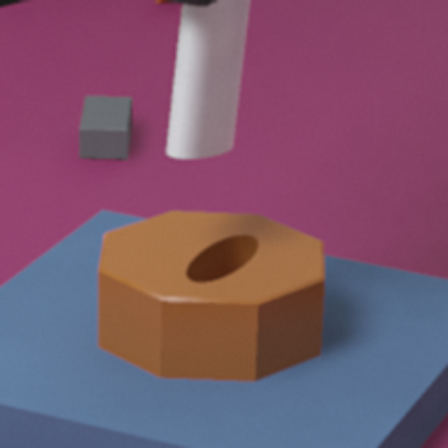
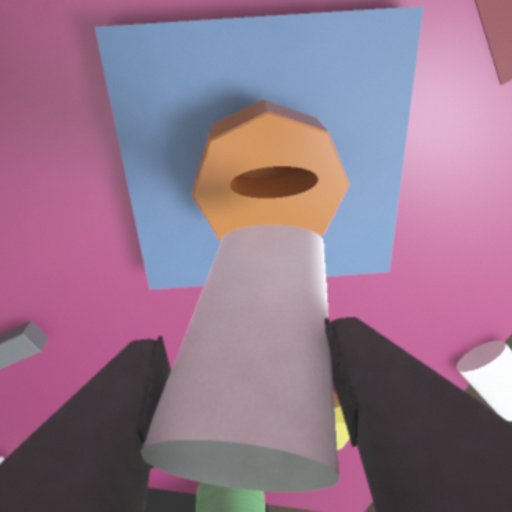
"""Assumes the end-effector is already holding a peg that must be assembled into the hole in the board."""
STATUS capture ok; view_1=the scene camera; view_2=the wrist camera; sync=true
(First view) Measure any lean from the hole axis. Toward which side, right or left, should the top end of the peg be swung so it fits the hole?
left
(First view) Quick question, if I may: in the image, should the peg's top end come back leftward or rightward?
It should come back 4.9° leftward.
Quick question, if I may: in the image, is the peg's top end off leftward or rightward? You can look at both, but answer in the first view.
It is off 4.9° rightward.
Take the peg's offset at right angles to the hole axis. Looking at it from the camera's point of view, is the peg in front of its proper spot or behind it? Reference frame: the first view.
behind
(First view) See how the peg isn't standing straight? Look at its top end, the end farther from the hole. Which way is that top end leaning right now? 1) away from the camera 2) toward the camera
1
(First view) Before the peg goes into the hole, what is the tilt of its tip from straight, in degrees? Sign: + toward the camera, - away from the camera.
+10.1°
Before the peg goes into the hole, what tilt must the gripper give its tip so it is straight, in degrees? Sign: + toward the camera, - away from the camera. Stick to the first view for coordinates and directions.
-10.1°
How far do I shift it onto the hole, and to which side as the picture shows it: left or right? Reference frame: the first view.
6.3 mm to the right
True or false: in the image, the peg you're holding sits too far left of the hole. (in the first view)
True
